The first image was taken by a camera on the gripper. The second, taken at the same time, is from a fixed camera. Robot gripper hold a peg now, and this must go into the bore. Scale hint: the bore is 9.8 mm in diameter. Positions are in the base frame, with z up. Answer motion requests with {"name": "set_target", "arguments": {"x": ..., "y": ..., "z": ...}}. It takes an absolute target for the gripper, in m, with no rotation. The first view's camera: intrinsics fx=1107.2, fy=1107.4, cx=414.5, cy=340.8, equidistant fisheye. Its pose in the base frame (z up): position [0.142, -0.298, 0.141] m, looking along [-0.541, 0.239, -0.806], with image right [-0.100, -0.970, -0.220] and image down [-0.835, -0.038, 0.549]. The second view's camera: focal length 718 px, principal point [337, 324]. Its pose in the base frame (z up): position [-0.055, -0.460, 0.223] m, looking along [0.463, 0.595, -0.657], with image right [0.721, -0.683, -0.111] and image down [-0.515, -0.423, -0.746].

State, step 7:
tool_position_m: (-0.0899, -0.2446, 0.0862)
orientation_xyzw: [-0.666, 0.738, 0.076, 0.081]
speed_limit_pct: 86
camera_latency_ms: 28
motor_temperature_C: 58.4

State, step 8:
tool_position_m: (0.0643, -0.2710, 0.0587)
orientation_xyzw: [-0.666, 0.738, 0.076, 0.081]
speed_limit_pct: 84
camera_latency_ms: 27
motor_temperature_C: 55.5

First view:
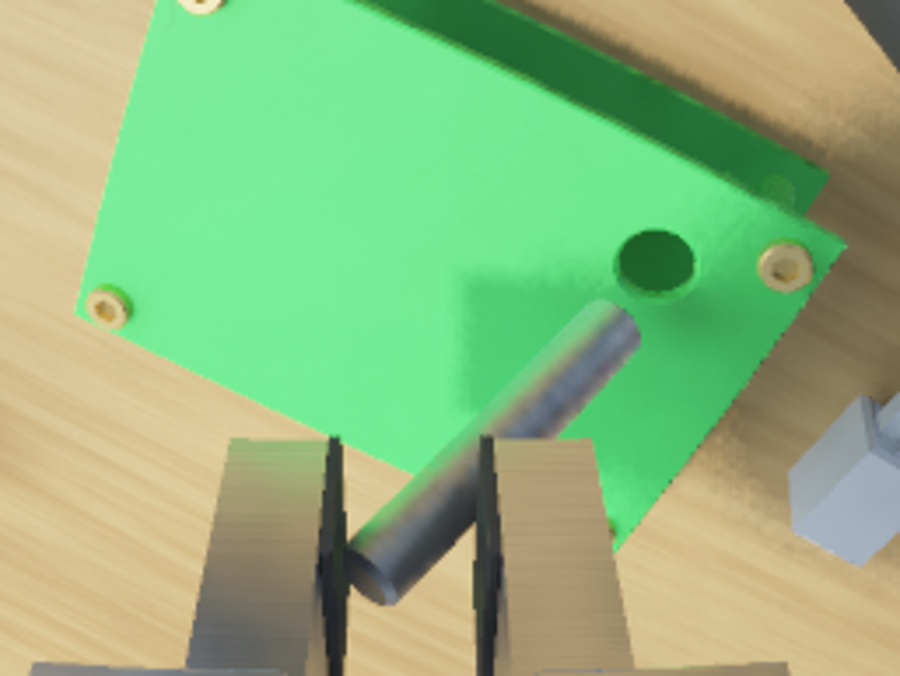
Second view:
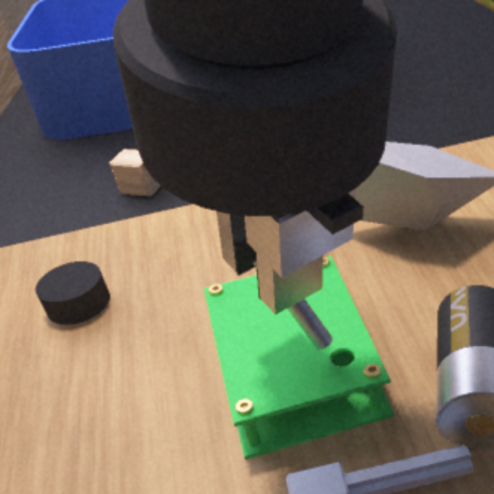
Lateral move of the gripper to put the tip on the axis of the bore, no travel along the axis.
{"name": "set_target", "arguments": {"x": 0.0683, "y": -0.2755, "z": 0.0587}}
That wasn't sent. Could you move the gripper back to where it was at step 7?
{"name": "set_target", "arguments": {"x": -0.0899, "y": -0.2446, "z": 0.0862}}
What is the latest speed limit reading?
84%
